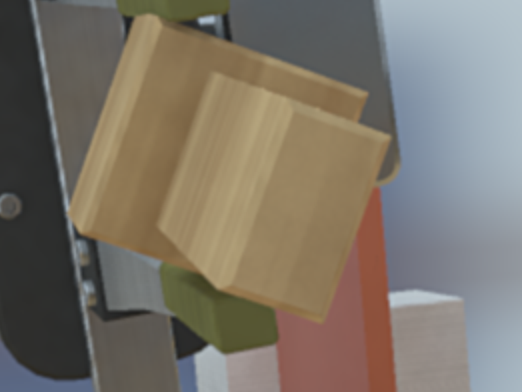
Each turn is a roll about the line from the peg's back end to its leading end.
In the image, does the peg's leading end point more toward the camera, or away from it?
Toward
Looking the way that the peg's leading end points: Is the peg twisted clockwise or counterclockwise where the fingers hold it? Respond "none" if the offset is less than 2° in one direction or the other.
Counterclockwise
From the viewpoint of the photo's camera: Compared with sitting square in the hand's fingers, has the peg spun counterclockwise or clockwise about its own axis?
Clockwise
